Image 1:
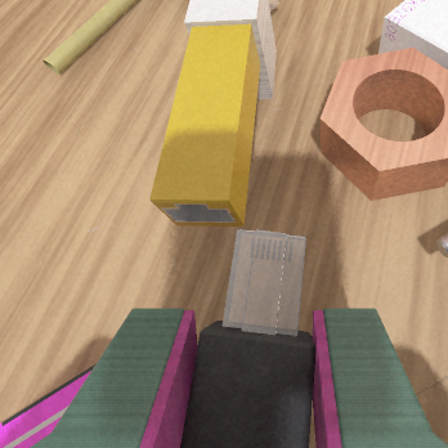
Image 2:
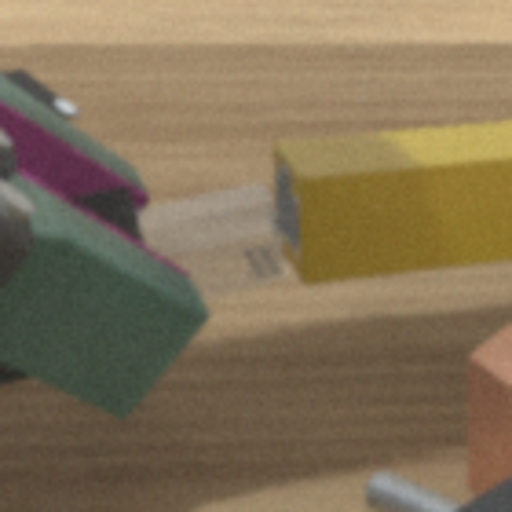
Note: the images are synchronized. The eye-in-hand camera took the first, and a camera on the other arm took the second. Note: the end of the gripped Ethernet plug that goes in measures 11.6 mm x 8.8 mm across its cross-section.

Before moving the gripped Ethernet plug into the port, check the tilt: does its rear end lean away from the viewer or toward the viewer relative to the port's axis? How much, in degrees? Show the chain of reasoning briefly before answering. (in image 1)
If it were straight, the gripped Ethernet plug would be seen about 74° from end-on
It's seen about 84° from end-on
Its rear end leans 84 - 74 = 10° away from the viewer, so its tip points toward the viewer
=> Away, 10°
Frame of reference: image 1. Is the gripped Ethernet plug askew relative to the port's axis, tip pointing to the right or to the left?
Right
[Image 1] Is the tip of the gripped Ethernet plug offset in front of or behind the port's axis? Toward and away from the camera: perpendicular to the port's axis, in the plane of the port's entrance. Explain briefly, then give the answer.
Image 1: tip at (272, 235), port at (199, 215)
Image 2: tip at (276, 232), port at (286, 212)
Let g be the gap along the axis, d the offset away from image 1's camera, and s the offset to the right in image 1
s ≈ 13.6 mm
In image 1 it looks 1.8 mm out along the axis: 0.95 g + 0.31 d - 0.03 s = 1.8
In image 2 it looks 2.1 mm across the axis (down is positive): 0.82 d + 0.58 s = 2.1
Solving: g = 4.6 mm, d = -7.1 mm
=> In front
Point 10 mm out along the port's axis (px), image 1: (190, 268)
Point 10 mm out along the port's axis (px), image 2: (207, 221)
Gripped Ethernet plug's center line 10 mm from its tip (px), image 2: (191, 252)
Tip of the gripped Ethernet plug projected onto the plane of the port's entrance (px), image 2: (315, 228)
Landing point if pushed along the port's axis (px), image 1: (274, 209)
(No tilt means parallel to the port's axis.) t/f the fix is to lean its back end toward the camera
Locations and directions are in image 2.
true
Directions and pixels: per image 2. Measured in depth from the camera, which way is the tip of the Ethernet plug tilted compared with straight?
Toward the camera
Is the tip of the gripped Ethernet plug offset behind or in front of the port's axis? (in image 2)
In front
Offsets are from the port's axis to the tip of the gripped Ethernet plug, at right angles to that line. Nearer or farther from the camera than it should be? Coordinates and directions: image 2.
nearer
